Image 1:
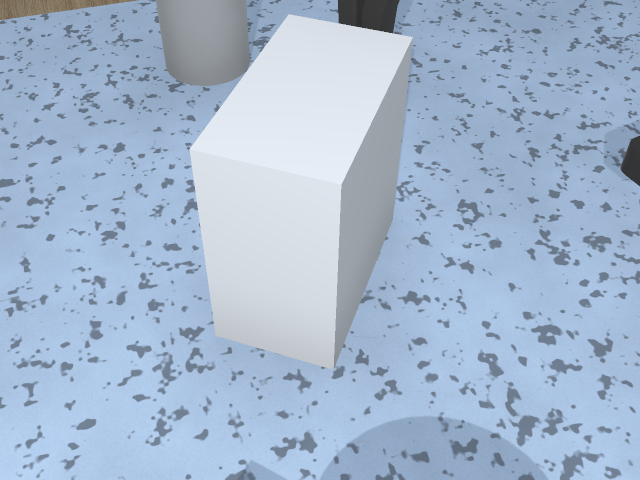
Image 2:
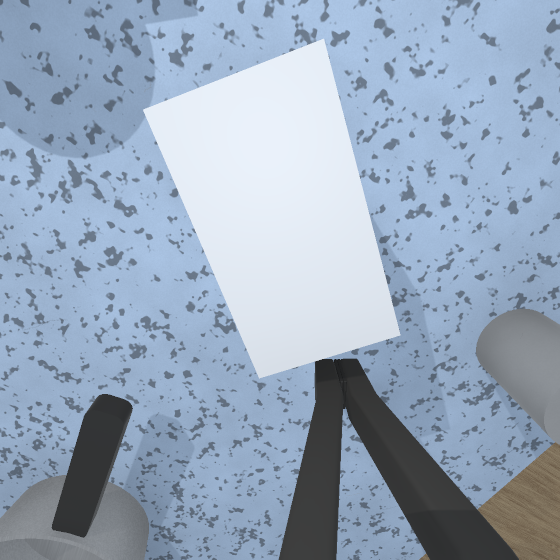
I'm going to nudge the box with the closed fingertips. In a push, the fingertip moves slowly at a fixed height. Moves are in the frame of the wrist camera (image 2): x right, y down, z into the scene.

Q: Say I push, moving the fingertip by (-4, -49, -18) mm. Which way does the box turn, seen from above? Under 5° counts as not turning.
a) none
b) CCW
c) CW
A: b

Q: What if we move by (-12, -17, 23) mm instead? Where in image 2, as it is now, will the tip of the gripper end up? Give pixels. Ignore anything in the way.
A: (305, 327)

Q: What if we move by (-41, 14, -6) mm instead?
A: (243, 407)

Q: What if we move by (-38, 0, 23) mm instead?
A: (254, 360)

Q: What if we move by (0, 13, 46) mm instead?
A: (323, 374)

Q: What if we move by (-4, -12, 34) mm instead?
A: (319, 334)

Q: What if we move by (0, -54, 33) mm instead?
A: (326, 256)

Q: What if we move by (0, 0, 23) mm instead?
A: (329, 360)
